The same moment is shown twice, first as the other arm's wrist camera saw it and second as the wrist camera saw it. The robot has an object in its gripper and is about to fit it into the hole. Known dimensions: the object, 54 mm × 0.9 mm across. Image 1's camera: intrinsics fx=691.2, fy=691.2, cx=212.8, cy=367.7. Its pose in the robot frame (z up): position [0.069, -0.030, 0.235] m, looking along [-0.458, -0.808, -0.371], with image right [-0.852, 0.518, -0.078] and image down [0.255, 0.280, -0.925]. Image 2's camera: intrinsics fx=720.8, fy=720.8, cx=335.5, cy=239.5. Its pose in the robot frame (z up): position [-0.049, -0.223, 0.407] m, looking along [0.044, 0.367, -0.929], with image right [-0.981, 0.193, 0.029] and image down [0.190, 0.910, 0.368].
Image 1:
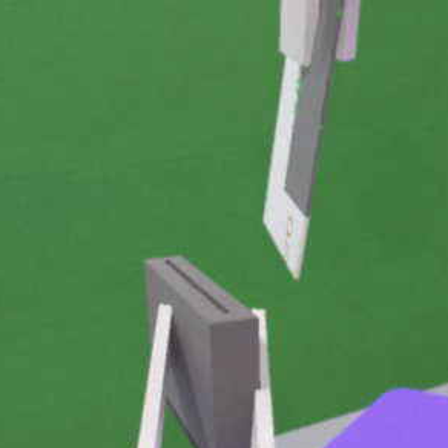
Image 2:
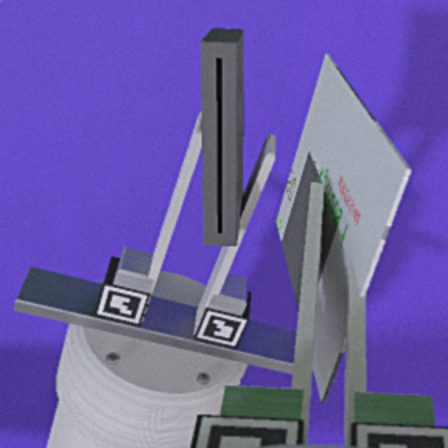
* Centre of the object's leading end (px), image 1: [278, 246]
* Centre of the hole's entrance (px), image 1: [192, 283]
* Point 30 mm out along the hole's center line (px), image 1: [185, 154]
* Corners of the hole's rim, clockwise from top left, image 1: [163, 261], [169, 260], [230, 311], [222, 312]
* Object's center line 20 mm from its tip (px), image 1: [290, 166]
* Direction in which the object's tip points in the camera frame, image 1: [-0.11, 0.90, 0.42]
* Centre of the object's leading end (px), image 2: [301, 141]
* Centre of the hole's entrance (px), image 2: [219, 149]
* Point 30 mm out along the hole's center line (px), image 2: [210, 179]
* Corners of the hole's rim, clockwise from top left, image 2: [216, 60], [222, 60], [222, 231], [217, 231]
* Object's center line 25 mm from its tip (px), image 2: [314, 174]
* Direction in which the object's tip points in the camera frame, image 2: [-0.18, -0.47, 0.87]
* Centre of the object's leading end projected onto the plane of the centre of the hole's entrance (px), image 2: [300, 137]
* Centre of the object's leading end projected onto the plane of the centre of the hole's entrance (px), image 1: [278, 268]

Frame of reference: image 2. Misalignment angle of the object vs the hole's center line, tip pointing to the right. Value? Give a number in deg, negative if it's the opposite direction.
-7

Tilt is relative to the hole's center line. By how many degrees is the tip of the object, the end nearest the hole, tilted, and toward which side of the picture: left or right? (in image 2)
7° to the left

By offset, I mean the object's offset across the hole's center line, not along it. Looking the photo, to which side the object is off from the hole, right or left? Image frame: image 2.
Right

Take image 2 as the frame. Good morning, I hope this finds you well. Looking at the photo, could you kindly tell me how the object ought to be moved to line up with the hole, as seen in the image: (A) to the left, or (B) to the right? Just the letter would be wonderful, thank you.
A

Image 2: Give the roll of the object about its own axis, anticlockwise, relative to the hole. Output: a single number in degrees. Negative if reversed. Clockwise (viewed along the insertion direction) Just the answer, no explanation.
-13

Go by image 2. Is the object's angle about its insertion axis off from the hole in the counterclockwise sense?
No.

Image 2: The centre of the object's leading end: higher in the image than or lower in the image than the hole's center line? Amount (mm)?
3.5 mm higher

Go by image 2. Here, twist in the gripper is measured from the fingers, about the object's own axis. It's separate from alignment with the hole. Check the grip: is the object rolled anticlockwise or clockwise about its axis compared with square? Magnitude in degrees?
14° clockwise

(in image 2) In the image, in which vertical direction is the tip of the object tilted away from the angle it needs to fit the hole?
Up
